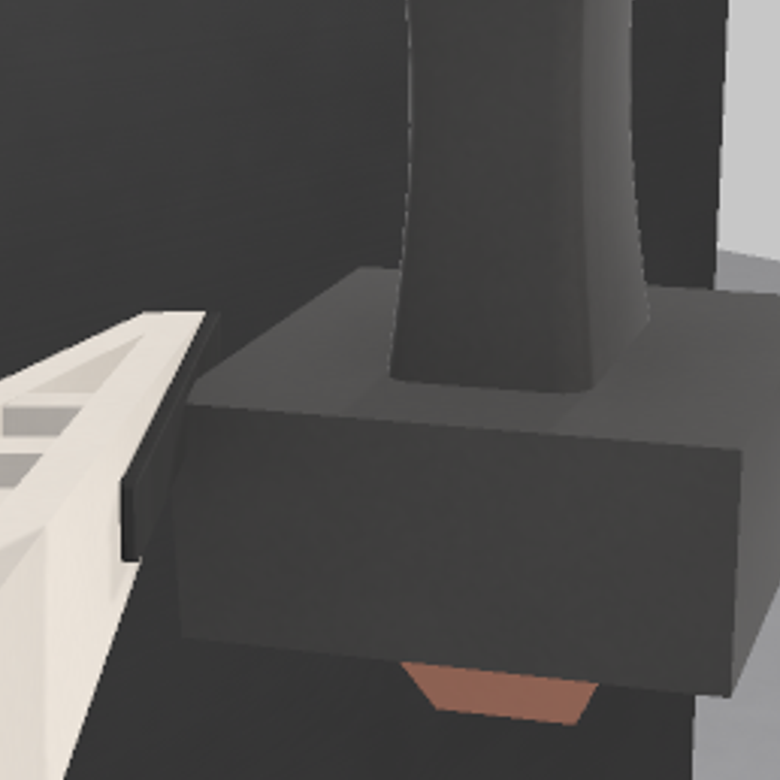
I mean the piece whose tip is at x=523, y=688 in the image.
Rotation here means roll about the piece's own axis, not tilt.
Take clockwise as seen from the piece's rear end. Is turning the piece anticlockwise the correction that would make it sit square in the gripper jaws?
Yes
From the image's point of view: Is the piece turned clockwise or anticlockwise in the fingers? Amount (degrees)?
Clockwise, 15 degrees
